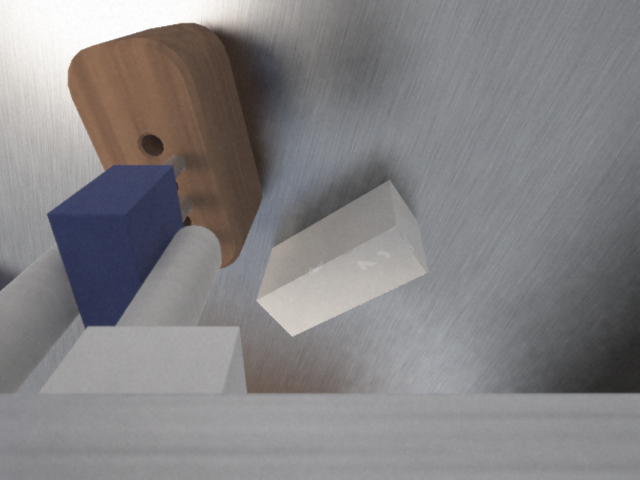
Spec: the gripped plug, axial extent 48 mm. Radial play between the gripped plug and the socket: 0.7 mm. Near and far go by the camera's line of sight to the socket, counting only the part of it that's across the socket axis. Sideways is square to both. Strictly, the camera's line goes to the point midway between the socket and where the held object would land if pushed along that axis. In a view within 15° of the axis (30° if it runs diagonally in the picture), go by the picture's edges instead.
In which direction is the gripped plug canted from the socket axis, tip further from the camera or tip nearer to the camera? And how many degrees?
further, 6.5°
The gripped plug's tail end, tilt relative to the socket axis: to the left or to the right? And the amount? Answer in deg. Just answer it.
right, 0.1°
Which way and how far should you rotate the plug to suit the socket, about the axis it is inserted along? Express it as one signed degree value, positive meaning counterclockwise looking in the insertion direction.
+8.7°
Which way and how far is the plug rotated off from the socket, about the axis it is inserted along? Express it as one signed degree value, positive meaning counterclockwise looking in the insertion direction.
-8.7°
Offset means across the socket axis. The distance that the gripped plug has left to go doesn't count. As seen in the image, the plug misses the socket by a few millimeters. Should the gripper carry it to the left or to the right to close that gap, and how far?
To the left, 6.6 mm
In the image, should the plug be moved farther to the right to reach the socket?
No
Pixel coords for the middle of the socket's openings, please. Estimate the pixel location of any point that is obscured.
(166, 186)
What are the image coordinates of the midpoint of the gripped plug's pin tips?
(184, 203)
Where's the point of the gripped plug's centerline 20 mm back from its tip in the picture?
(161, 236)
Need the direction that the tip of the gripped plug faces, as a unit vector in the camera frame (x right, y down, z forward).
[0.00, -0.47, 0.88]
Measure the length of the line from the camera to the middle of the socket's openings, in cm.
12.8 cm
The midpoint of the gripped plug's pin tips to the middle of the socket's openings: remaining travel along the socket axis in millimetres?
2.4 mm
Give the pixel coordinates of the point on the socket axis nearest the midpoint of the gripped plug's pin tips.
(163, 190)
